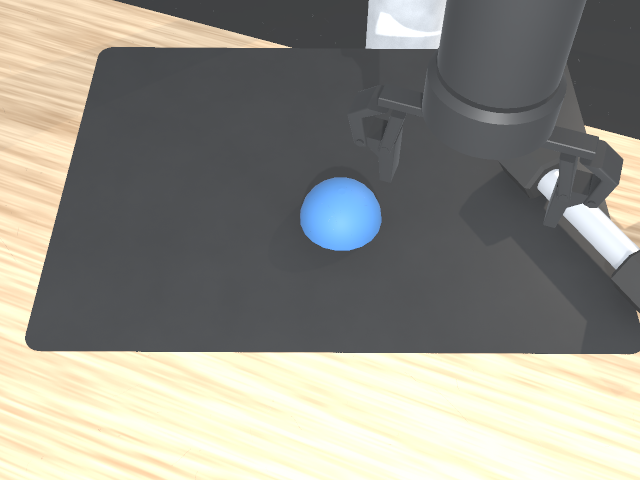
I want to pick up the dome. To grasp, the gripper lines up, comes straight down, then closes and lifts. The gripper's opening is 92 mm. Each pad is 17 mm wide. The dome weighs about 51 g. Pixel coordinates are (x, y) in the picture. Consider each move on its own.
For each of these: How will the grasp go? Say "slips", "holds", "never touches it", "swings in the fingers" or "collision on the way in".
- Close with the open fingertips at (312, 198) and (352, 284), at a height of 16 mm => collision on the way in
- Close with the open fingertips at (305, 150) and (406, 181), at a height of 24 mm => never touches it
